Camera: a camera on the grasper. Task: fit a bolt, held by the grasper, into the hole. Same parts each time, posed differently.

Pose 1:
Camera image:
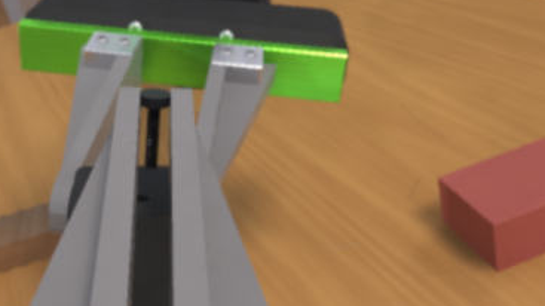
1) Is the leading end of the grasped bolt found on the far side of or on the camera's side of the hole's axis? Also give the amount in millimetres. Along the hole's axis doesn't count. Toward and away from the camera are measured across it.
far side, 1 mm
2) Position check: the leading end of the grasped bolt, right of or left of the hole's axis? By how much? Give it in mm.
right, 2 mm
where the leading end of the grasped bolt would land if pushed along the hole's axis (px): [150, 195]
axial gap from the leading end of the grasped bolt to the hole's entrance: 7 mm

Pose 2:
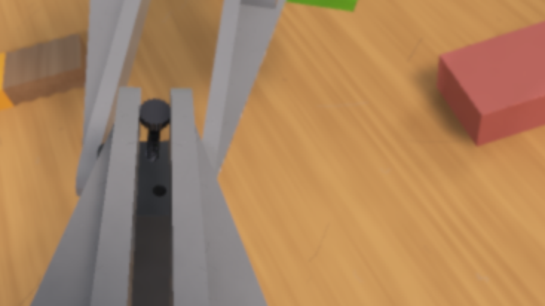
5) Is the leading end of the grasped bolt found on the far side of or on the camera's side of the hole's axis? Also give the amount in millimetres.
far side, 1 mm
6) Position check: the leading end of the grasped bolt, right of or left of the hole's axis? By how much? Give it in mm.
left, 2 mm
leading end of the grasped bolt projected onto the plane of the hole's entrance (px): [151, 187]
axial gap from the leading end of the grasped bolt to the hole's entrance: 12 mm

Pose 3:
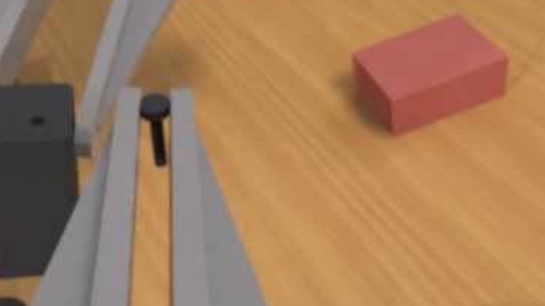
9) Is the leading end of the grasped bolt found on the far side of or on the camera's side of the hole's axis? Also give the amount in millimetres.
camera's side, 18 mm
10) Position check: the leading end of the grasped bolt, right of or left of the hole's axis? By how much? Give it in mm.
right, 29 mm
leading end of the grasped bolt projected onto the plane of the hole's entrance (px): [160, 164]
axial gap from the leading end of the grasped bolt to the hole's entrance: 0 mm

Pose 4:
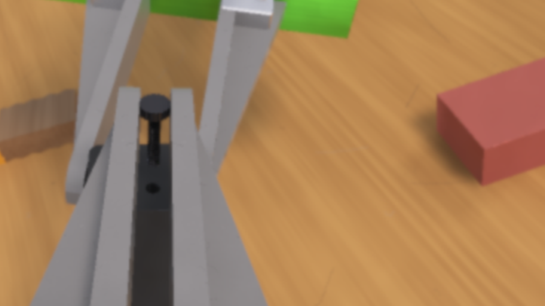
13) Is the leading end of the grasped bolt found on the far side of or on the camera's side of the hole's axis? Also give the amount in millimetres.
0 mm
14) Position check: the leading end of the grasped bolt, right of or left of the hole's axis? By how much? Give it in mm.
0 mm
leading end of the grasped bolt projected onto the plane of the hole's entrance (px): [152, 188]
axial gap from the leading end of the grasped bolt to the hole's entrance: 8 mm

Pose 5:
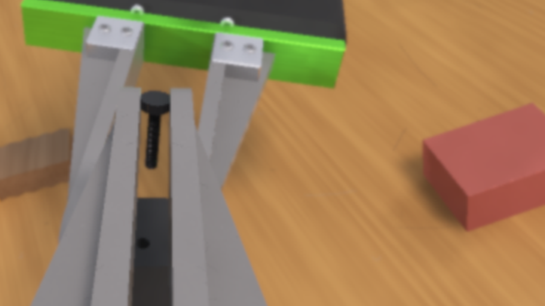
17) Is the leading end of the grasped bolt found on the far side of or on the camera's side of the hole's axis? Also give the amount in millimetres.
0 mm
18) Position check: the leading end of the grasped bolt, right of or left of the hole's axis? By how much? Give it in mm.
right, 1 mm
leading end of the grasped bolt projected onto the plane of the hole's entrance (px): [148, 244]
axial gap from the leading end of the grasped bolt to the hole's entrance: 25 mm

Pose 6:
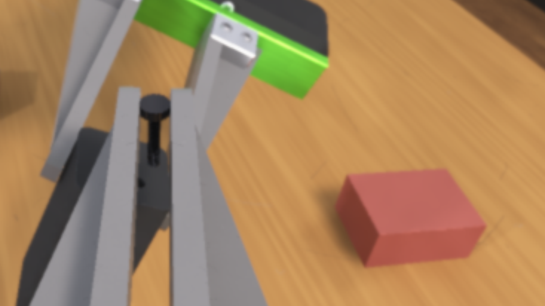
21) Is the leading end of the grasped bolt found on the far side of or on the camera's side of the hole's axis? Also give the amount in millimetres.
camera's side, 3 mm
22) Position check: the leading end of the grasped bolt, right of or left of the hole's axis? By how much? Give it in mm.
right, 1 mm
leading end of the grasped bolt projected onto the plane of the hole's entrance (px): [138, 191]
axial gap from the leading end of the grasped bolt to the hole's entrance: 9 mm

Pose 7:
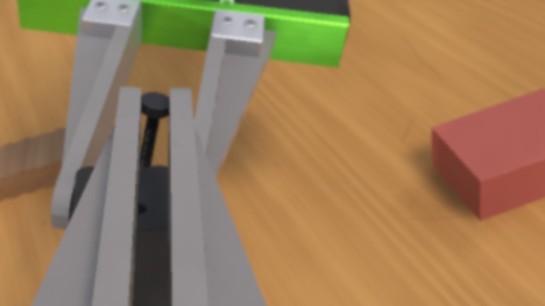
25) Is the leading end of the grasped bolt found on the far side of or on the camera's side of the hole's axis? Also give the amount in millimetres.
far side, 2 mm
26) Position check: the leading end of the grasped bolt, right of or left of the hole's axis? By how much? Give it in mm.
right, 1 mm
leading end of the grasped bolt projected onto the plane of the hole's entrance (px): [144, 201]
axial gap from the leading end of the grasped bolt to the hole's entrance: 11 mm

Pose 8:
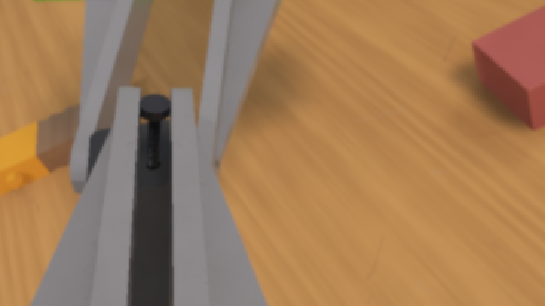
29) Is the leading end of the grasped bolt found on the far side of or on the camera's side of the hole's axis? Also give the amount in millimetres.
0 mm
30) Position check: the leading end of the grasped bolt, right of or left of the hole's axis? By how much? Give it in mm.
0 mm
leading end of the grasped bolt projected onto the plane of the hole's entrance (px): [153, 164]
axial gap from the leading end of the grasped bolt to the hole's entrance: 0 mm
